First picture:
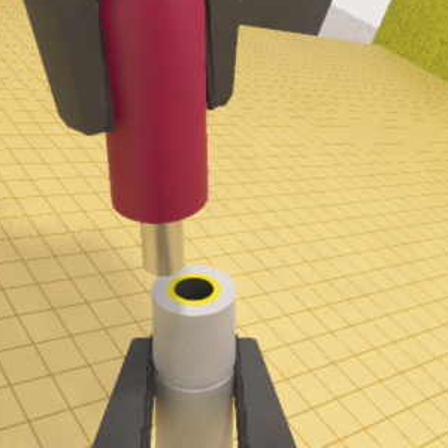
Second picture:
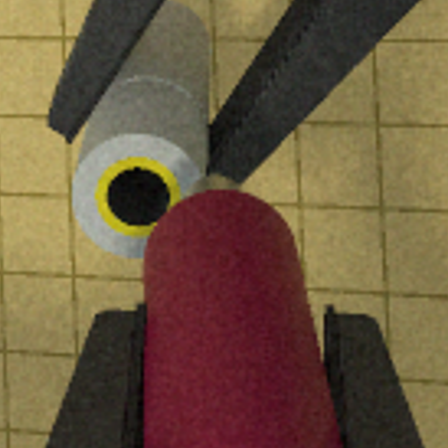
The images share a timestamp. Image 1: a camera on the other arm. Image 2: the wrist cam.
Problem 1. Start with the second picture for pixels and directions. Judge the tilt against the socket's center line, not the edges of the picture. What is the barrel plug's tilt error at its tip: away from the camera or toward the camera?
The tip is off by 3° away from the camera.
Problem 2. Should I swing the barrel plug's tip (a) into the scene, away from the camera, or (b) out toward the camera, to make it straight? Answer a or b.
b
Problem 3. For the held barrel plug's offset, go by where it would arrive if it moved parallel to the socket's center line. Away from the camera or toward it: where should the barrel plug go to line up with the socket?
Away from it
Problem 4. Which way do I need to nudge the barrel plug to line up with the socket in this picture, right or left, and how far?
Left, 7 mm
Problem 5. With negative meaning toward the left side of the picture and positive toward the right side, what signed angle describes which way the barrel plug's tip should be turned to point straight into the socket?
+4°
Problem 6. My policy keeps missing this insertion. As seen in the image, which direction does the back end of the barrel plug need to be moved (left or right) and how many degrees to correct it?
Left, 4 degrees
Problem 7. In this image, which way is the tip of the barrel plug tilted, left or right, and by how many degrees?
Left, 4 degrees
